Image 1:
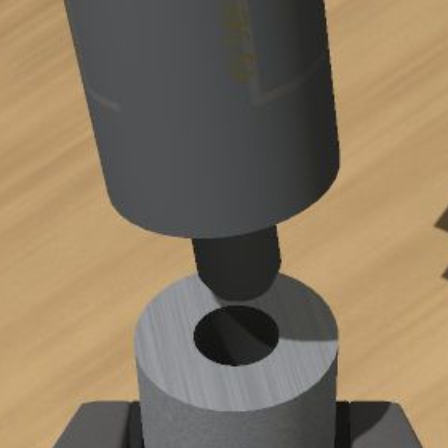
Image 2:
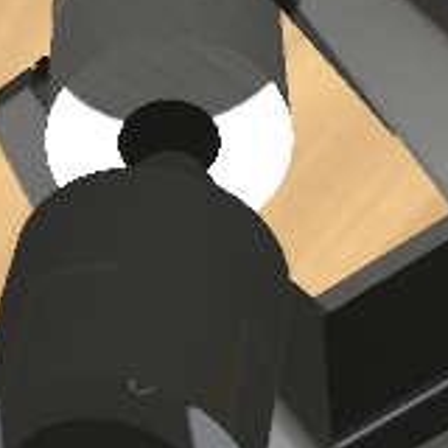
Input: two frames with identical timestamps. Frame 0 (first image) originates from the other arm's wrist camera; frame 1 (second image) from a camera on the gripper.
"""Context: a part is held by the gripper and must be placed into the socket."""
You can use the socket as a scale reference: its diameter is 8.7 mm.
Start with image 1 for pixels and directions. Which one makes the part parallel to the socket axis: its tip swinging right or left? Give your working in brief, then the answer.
Tip at (242, 282)
20 mm back along its center line: (212, 104)
If it were straight, that would be at (237, 114)
The difference has a component of 24.8 px left
At about 11.36 px/mm, that's 24.8 / 11.36 = 2.2 mm
Its rear end leans asin(2.2 / 20) = 6° that way, so its tip points right
So: Left
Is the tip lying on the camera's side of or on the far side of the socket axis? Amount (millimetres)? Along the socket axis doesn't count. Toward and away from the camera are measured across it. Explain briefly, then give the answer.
Image 1: tip at (242, 282), socket at (236, 334)
Image 2: tip at (173, 182), socket at (169, 142)
Let g be the gap along the axis, d the offset away from image 1's camera, and s the offset to the right in image 1
s ≈ 0.7 mm
In image 1 it looks 5.1 mm out along the axis: 0.71 g + 0.71 d = 5.1
In image 2 it looks 3.2 mm out along the axis: 0.56 g - 0.63 d - 0.54 s = 3.2
Solving: g = 6.8 mm, d = 0.4 mm
So: Far side, 0.4 mm
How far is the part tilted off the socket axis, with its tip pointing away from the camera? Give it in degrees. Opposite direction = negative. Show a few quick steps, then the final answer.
If it were straight, the part would be seen about 47° from end-on
It's seen about 53° from end-on
Its rear end leans 53 - 47 = 6° away from the camera, so its tip points towards the camera
So: -6
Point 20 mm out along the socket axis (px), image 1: (231, 178)
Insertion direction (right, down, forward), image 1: [0.00, 0.75, 0.66]
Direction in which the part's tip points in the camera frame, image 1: [0.11, 0.80, 0.59]
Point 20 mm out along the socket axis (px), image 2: (172, 290)
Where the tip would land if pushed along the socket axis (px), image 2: (172, 135)
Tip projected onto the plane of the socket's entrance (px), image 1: (243, 331)
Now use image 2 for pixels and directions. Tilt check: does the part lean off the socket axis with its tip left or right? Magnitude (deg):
Right, 8 degrees
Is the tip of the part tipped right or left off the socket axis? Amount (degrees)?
Right, 8 degrees
